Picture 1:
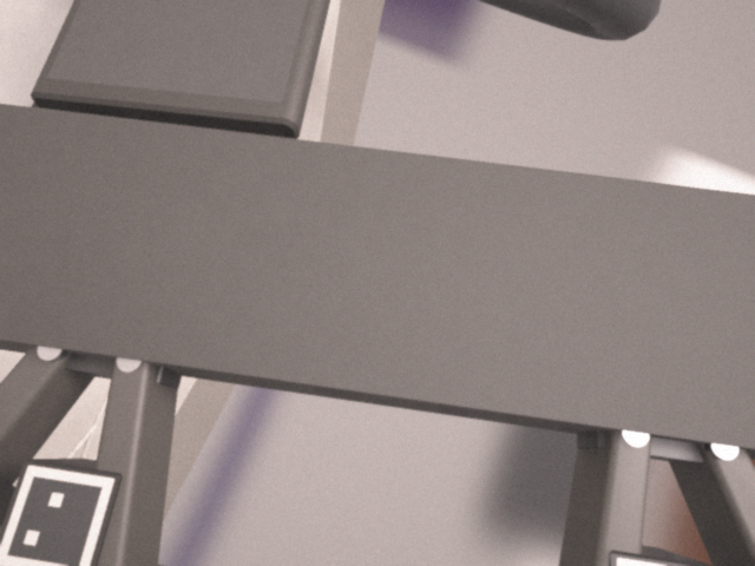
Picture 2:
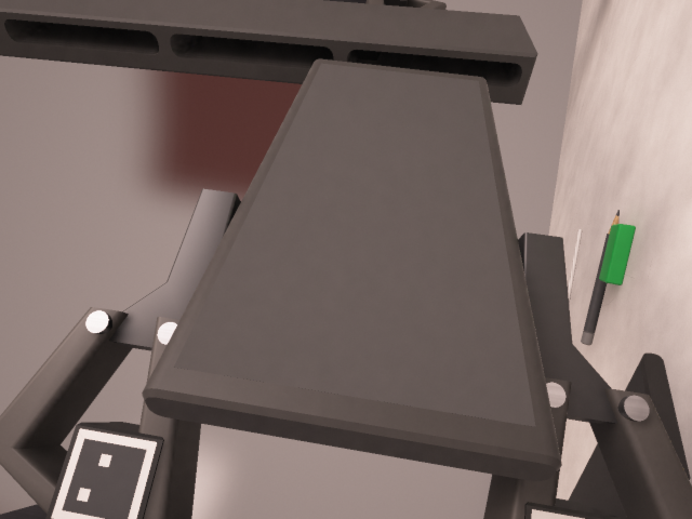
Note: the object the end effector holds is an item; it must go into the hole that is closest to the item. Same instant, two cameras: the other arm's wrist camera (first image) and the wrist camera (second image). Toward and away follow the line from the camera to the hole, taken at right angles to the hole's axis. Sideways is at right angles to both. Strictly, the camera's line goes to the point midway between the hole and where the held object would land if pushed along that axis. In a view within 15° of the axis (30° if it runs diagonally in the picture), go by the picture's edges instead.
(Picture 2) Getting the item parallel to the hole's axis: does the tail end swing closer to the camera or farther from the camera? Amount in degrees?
closer, 1 deg
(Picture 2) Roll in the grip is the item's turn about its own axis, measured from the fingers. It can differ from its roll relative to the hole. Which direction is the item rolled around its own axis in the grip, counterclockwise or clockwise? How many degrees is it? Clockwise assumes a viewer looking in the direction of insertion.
0 deg
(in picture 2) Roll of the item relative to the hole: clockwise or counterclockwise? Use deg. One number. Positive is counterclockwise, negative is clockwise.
-1
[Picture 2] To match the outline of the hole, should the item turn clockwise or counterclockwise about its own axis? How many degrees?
counterclockwise, 1 deg
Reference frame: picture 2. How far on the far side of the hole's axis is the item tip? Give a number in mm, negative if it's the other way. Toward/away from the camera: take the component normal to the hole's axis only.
1.2
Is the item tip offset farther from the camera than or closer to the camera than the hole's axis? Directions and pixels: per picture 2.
farther
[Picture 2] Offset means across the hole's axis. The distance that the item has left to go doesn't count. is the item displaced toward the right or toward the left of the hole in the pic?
toward the left
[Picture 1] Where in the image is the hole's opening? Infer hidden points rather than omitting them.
[99, 133]
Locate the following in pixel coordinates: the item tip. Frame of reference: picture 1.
[163, 119]
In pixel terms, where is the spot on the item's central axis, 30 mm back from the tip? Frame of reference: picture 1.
[196, 23]
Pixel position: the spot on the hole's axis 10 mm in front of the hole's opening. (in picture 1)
[113, 97]
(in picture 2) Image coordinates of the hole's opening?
[432, 68]
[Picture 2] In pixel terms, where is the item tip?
[398, 77]
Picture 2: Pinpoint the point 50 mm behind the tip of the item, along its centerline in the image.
[387, 145]
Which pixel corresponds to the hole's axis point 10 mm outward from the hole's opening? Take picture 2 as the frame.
[432, 78]
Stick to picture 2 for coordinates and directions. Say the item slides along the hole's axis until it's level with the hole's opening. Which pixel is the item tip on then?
[399, 71]
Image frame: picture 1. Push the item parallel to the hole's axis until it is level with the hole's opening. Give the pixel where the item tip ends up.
[155, 145]
